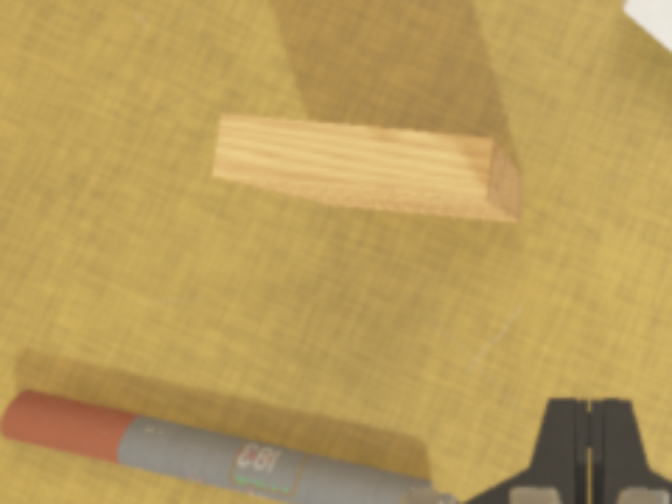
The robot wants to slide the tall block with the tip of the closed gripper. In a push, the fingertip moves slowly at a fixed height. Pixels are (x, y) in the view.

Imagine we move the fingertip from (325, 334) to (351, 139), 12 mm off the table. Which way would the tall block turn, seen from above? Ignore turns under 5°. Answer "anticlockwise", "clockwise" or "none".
clockwise
